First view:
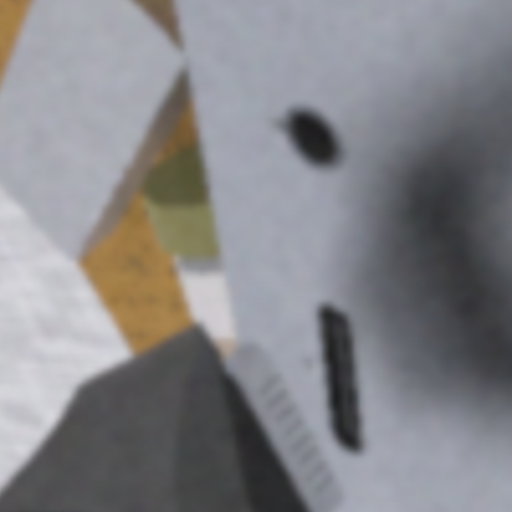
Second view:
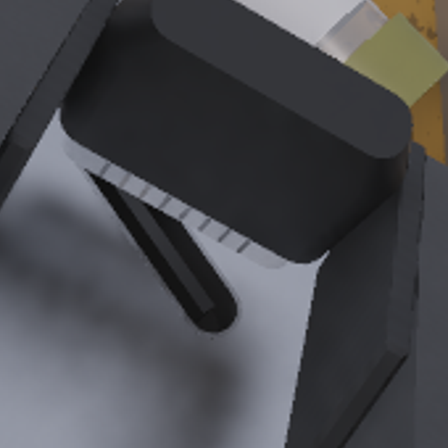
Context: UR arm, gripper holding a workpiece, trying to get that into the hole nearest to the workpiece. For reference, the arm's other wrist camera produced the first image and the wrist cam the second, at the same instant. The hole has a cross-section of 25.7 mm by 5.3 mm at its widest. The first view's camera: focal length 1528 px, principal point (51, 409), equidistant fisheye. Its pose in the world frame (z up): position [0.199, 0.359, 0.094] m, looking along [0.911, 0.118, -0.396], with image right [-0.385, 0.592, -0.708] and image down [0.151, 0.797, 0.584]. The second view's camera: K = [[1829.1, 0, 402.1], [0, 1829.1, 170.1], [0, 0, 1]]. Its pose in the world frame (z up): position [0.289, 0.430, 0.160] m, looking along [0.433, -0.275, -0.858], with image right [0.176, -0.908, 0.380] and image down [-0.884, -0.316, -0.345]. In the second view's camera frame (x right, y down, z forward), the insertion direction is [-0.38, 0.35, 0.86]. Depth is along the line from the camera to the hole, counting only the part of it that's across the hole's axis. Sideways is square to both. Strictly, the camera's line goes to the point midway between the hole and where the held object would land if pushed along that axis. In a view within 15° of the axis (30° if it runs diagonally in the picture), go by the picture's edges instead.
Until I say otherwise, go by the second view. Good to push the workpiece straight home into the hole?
Not yet. Twist the workpiece 28.2° clockwise, as seen from its rear end. Then guide it straight in.
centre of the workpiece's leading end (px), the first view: (296, 423)
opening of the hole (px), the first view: (341, 381)
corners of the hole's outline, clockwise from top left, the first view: (316, 299), (350, 315), (363, 458), (332, 441)
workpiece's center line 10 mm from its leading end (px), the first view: (243, 471)
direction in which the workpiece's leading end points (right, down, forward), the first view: [0.71, -0.58, 0.40]
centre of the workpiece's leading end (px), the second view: (179, 195)
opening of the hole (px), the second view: (154, 225)
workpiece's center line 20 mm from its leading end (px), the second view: (241, 119)
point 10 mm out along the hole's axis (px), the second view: (181, 192)
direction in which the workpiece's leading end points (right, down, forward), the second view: [-0.38, 0.35, 0.86]
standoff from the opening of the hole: 9.1 mm
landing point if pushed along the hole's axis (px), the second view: (154, 225)
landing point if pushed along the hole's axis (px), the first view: (340, 381)
